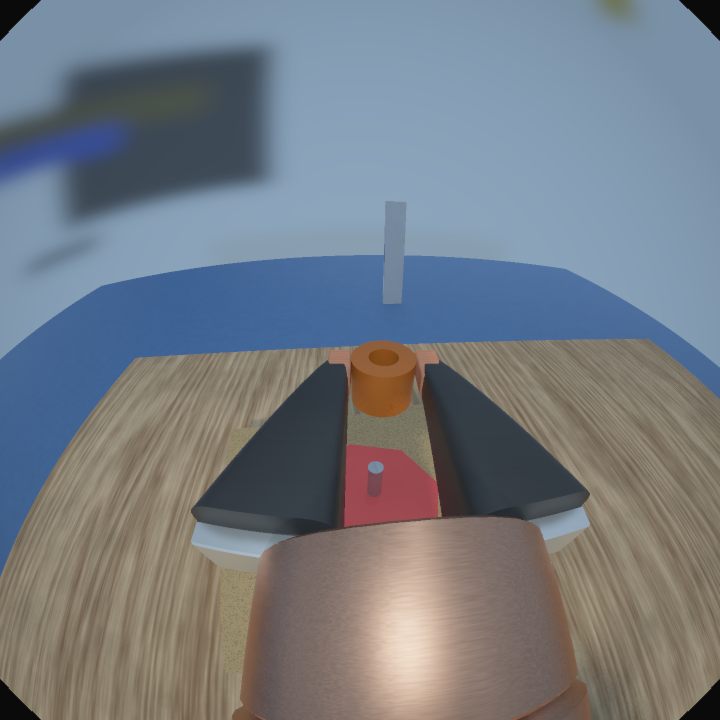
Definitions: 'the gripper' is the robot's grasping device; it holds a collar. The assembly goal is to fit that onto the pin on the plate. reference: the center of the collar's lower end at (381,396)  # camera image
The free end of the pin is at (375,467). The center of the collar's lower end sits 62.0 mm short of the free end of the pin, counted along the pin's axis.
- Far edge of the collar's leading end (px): (382,378)
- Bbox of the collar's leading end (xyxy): [351, 378, 411, 417]
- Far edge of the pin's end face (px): (376,461)
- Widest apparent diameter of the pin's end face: 16 px
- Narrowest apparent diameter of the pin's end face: 12 px
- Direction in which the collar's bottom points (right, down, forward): [0.00, 0.83, 0.56]
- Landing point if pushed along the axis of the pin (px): (375,483)
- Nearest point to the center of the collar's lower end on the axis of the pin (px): (381,380)
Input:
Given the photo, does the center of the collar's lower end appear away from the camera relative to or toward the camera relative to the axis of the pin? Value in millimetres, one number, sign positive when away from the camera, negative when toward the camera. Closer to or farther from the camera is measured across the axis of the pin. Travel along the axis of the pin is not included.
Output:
-11
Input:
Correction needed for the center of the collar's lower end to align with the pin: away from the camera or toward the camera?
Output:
Away
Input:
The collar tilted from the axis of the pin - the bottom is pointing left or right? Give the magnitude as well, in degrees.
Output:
0 degrees
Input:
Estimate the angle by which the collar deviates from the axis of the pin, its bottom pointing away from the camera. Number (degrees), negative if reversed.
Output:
3
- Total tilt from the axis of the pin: 3 degrees
